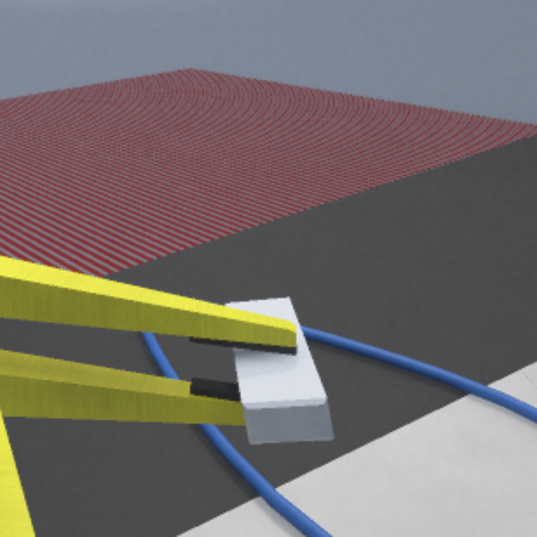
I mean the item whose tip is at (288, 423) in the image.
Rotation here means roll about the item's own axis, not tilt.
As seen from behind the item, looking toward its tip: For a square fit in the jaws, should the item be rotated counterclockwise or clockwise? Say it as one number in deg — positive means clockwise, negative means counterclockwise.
-10
